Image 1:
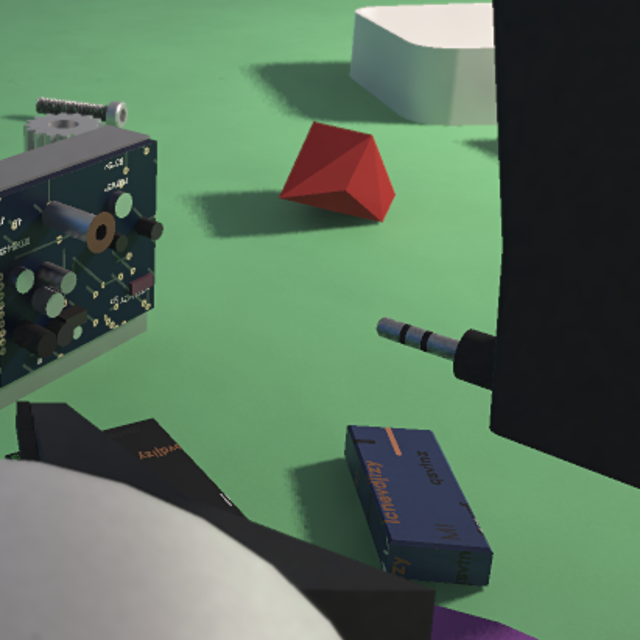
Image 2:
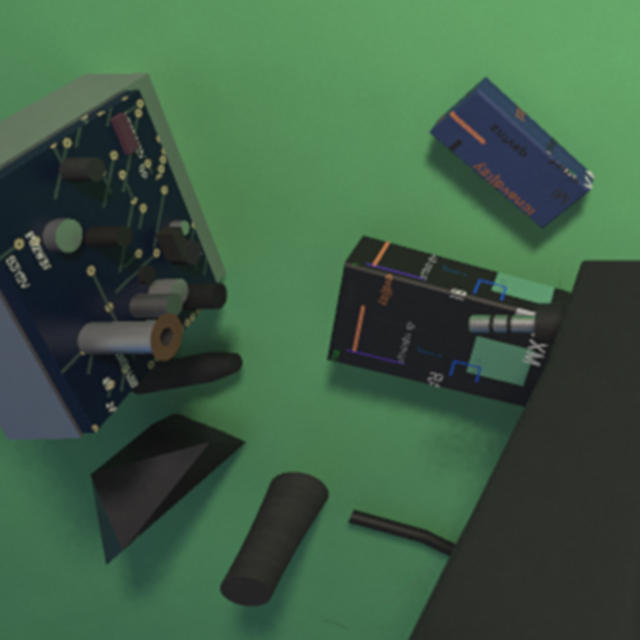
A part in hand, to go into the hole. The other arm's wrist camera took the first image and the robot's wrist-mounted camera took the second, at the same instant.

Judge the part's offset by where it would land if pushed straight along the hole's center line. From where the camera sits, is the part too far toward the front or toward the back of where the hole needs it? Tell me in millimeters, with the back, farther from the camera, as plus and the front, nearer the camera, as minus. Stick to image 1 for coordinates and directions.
+1.4 mm
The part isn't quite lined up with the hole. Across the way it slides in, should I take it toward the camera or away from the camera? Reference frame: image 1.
toward
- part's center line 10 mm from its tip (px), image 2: (519, 323)
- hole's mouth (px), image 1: (101, 232)
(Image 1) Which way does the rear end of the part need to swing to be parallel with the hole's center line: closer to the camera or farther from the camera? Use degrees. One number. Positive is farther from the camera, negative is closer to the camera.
1
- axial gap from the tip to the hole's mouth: 61.5 mm
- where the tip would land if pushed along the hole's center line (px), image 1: (107, 226)
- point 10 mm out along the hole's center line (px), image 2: (216, 335)
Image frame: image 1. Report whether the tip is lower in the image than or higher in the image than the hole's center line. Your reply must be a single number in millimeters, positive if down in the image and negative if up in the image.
-1.7
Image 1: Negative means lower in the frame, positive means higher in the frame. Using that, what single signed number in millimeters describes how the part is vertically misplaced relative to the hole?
+1.7 mm
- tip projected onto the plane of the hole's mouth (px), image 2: (160, 331)
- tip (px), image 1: (379, 325)
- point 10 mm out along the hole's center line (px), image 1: (136, 245)
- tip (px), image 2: (470, 323)
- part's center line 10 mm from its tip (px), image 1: (439, 345)
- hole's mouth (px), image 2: (166, 336)
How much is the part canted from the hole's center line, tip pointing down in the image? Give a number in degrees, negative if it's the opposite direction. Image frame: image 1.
2
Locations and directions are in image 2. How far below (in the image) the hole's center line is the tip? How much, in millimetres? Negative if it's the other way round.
-1.1
